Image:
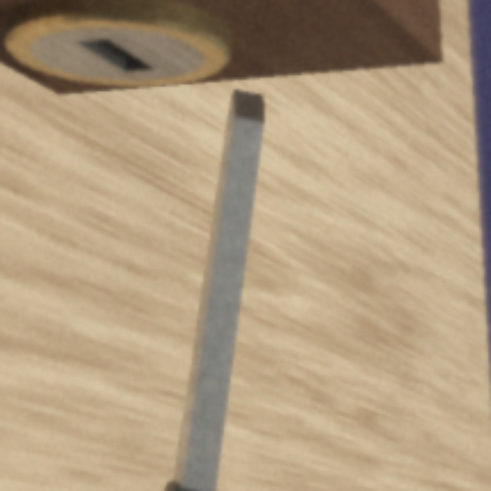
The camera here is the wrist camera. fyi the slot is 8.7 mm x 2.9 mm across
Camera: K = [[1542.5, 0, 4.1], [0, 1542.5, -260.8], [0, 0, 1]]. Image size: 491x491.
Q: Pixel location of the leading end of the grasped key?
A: (247, 95)
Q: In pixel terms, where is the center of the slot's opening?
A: (116, 55)
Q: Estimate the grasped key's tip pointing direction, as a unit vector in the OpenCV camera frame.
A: [0.20, -0.88, 0.44]
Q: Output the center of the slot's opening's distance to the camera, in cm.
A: 13.0 cm
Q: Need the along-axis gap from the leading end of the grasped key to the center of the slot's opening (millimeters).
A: 1.7 mm
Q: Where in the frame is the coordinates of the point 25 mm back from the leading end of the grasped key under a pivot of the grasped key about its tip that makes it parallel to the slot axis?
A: (245, 423)
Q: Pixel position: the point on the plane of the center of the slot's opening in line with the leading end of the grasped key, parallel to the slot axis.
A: (247, 74)
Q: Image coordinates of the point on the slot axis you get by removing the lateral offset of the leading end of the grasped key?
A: (115, 76)
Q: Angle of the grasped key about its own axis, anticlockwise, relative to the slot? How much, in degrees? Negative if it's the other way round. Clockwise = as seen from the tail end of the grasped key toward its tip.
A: -31
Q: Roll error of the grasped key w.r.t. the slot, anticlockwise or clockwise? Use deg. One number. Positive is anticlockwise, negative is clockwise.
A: -31
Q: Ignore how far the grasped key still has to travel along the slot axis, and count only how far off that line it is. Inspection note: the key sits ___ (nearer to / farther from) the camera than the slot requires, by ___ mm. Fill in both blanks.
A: Farther from, 3.6 mm
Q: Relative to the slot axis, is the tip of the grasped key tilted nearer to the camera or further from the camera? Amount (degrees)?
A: Nearer, 1°
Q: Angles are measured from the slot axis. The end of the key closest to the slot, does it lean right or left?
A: It leans right.
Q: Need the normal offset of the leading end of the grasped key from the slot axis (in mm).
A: 11.4 mm
